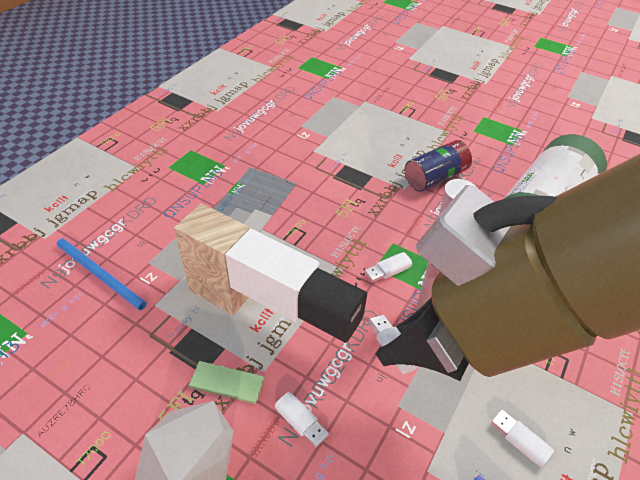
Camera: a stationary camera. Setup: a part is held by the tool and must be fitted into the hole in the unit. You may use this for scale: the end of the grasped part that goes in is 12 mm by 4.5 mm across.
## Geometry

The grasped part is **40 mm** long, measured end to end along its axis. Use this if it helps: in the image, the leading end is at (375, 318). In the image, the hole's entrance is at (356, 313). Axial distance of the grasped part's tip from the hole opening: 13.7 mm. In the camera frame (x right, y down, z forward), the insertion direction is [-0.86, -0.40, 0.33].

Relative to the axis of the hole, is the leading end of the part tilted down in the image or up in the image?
up

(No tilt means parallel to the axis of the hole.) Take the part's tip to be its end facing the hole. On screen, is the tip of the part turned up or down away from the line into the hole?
up

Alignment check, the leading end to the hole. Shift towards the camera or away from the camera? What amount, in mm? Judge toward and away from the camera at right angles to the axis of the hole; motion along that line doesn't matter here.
Unclear from this view: somewhere between 0.0 mm and 14.0 mm away. I'd look again from closer, or from another side.

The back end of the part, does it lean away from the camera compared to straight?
No

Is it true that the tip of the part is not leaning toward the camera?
Yes

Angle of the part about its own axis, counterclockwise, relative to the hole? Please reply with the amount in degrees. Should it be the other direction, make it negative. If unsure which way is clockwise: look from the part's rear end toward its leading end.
-19

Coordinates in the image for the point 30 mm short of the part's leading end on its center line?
(402, 355)

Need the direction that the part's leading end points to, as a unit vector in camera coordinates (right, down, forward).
[-0.49, -0.66, 0.57]

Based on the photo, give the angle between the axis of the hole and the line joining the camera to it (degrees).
78 degrees

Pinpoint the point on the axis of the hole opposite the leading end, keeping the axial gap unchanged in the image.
(374, 322)

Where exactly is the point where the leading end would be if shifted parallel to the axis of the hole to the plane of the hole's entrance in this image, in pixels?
(356, 309)
